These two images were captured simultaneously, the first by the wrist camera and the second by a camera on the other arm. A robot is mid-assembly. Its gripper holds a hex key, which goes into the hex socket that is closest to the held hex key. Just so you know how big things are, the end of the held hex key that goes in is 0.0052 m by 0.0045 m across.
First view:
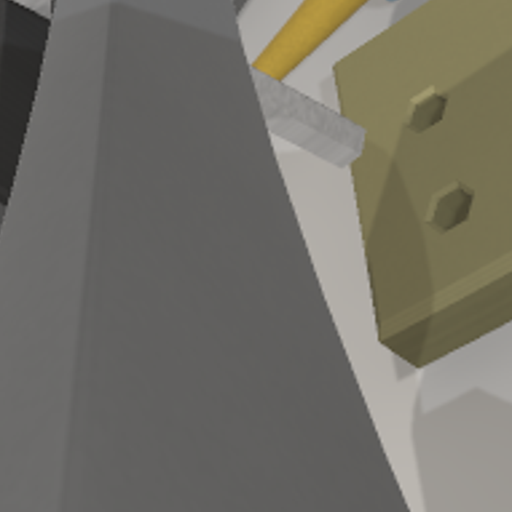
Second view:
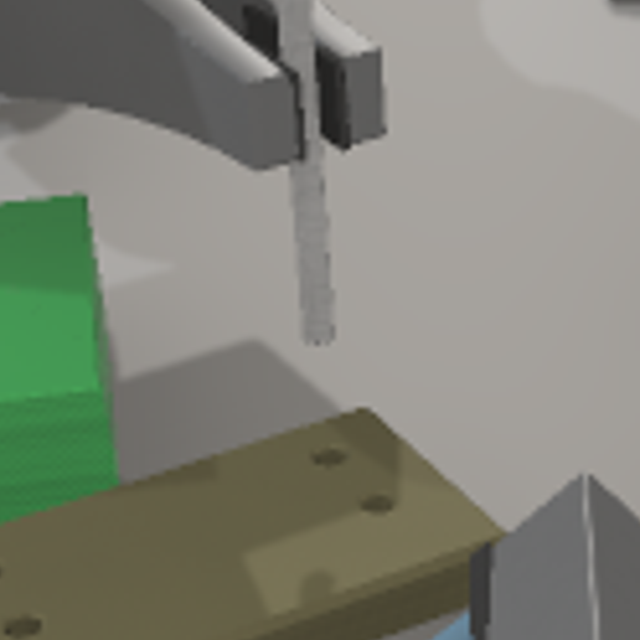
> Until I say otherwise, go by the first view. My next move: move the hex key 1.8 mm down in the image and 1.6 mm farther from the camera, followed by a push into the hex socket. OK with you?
Not yet. That move goes the wrong way. Swing the hex key's back end 8 degrees up in the image and 5 degrees farther from the camera, pivoting on its leading end. Move the hex key 1.8 mm up in the image and 1.6 mm farther from the camera. Then push it straight in.
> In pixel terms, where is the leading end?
(348, 145)
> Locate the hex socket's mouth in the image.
(449, 206)
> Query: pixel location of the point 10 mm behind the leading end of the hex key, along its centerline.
(281, 110)
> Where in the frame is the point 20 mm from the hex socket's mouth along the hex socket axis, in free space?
(342, 115)
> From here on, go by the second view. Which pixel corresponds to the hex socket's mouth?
(330, 454)
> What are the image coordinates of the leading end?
(319, 339)
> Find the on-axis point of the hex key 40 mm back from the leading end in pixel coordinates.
(298, 57)
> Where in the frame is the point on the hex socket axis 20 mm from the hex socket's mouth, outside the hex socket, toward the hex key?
(319, 336)
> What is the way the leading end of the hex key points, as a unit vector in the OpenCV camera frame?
[0.04, 0.87, 0.49]
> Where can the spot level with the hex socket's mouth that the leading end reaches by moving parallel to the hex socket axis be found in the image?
(328, 446)
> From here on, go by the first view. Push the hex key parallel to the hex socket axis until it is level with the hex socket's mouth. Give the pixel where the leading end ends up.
(446, 225)
